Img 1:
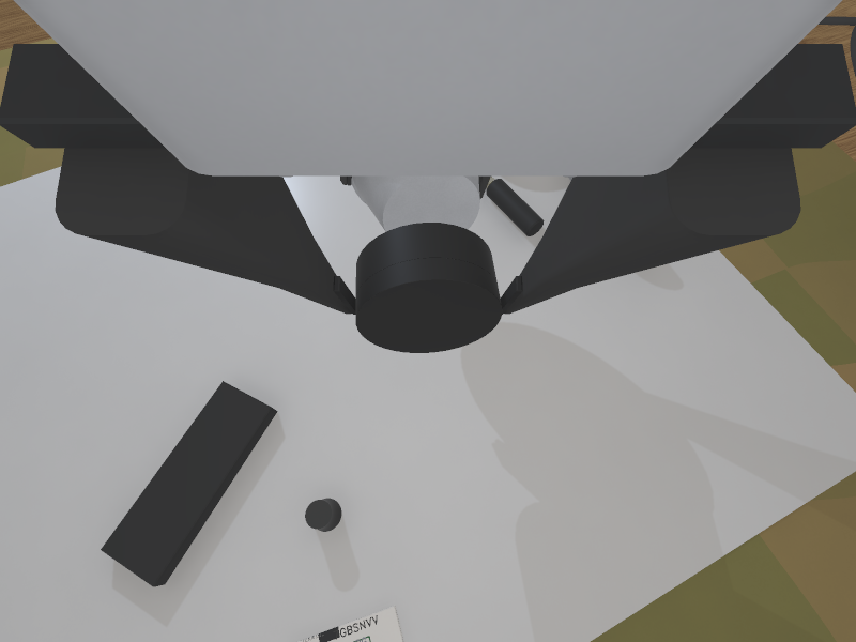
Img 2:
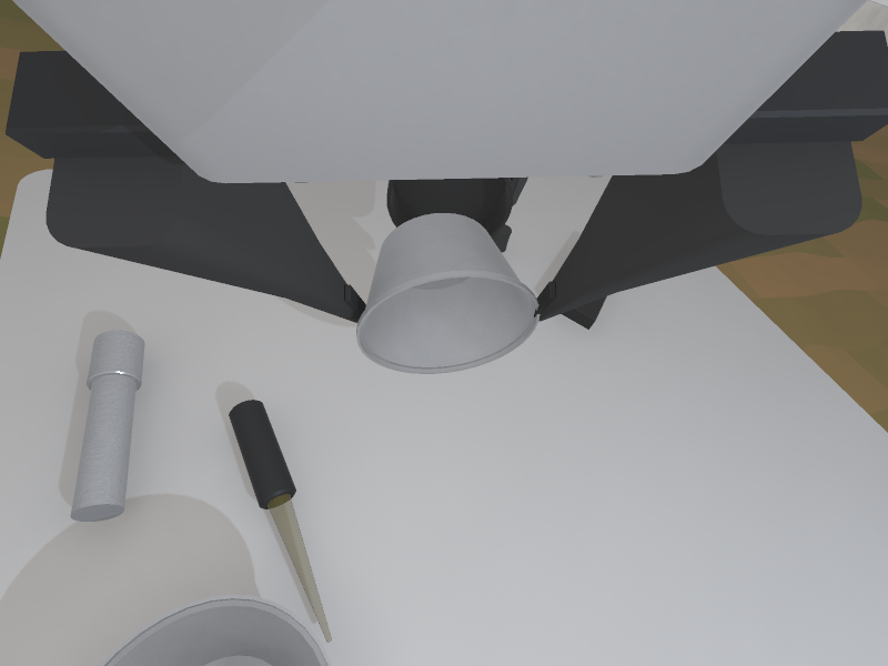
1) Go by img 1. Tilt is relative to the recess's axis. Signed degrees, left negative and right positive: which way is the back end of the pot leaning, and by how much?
-9.1°
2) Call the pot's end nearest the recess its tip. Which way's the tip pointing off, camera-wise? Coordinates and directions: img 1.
Toward the camera.
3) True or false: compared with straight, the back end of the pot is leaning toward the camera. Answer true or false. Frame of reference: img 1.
false
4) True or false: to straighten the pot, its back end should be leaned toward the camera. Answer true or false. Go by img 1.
true
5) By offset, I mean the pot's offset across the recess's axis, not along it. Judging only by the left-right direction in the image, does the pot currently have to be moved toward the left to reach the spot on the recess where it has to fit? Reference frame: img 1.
Yes
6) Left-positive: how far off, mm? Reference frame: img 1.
-6.0 mm
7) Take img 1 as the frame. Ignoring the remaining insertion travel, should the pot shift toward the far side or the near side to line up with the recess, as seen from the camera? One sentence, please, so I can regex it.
It should shift toward the near side.
